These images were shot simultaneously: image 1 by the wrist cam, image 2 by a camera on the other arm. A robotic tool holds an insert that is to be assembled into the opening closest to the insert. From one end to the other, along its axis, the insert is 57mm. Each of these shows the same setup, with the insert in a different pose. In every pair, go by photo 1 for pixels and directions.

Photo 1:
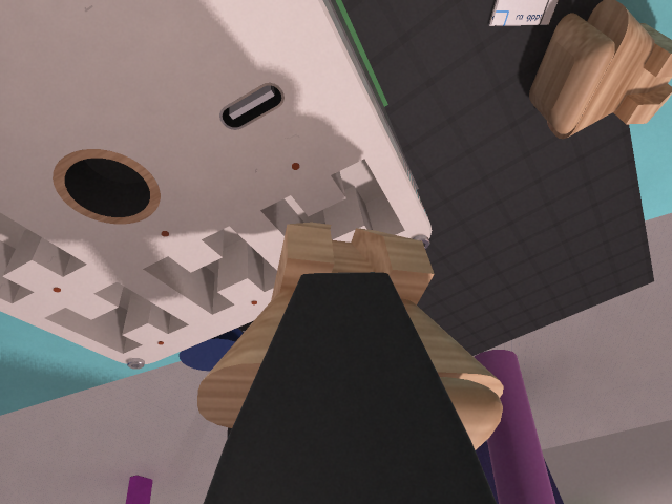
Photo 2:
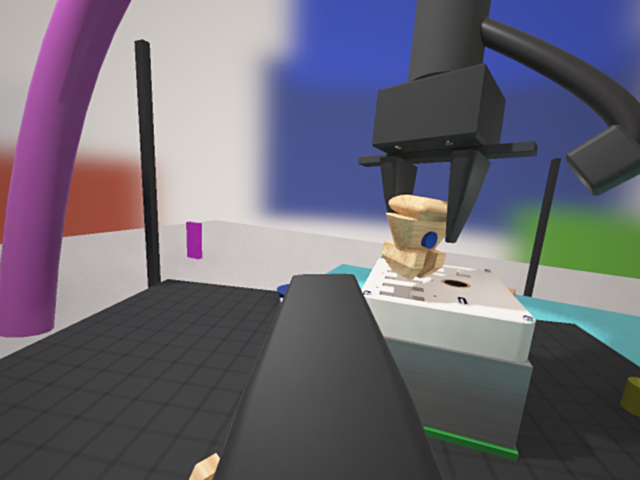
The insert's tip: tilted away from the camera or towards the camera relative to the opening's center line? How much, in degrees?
6° away
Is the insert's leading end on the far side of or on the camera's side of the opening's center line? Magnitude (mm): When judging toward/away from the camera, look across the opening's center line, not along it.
2.5 mm to the camera's side

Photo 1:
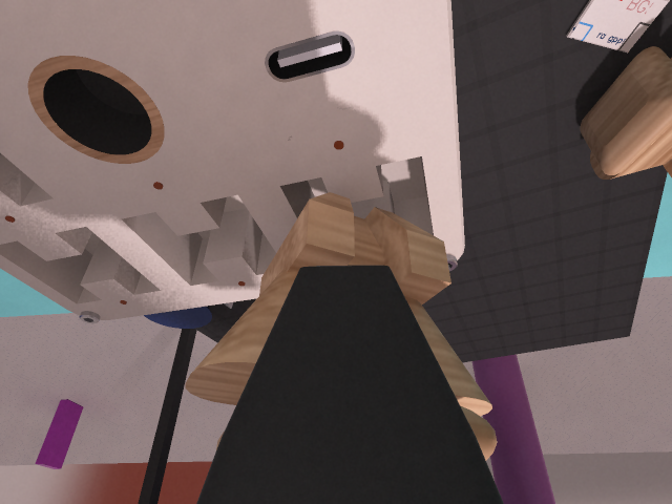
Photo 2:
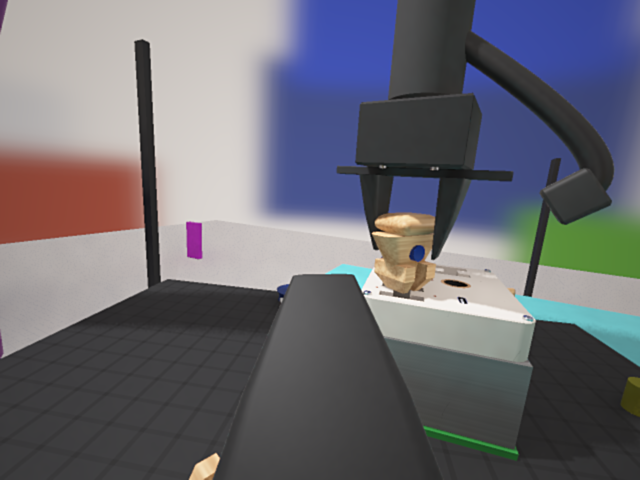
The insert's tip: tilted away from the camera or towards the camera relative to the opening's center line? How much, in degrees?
2° towards
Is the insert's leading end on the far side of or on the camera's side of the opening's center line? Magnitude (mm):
0.8 mm to the far side

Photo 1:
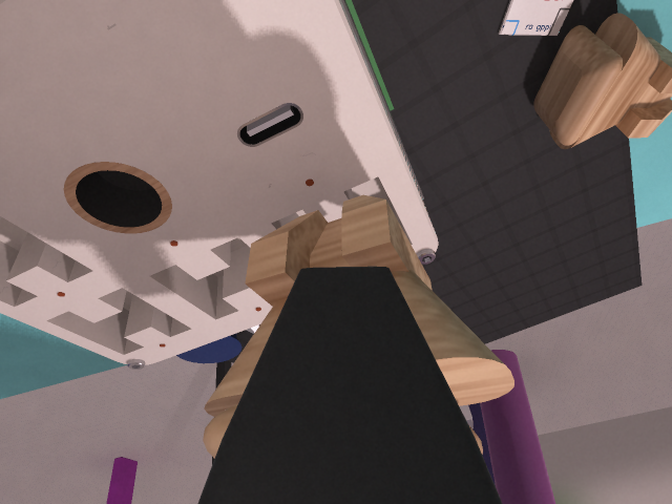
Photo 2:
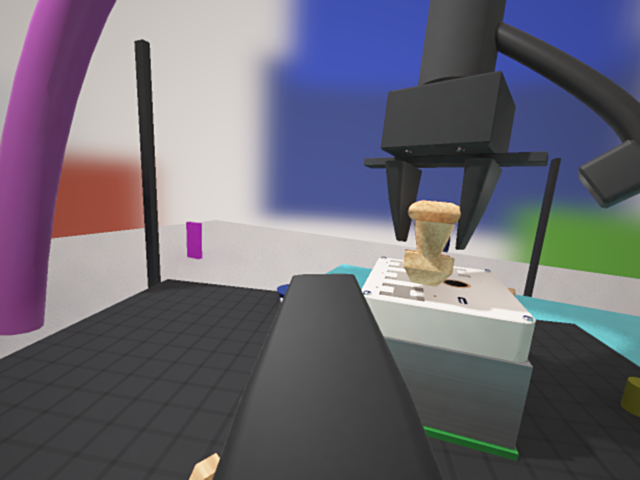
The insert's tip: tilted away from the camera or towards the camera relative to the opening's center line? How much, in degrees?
1° towards
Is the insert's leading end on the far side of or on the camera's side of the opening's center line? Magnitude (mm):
14.5 mm to the camera's side
